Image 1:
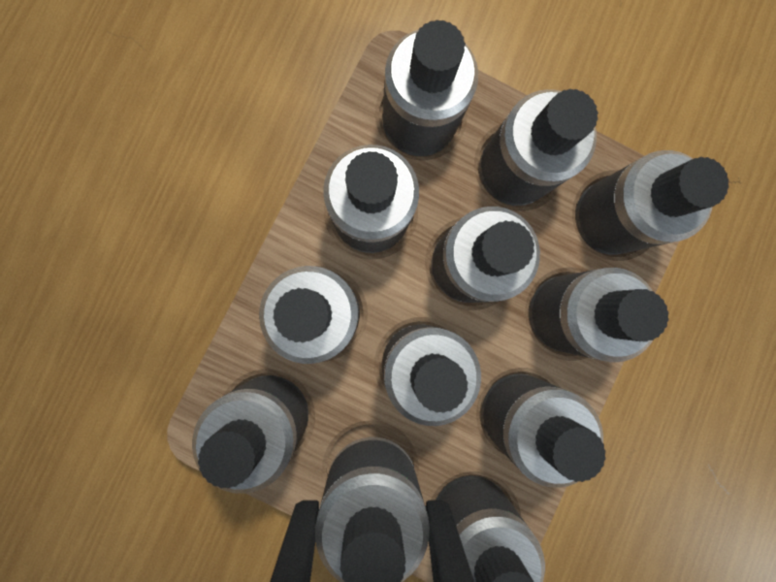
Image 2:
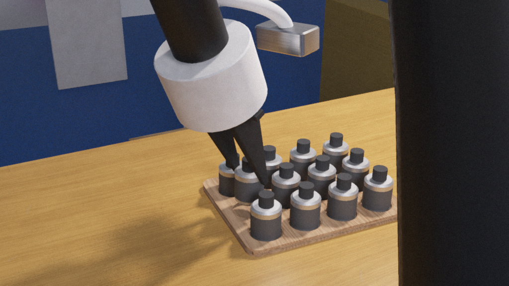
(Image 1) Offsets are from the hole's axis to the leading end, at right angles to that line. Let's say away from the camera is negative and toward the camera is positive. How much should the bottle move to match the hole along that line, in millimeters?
-1 mm
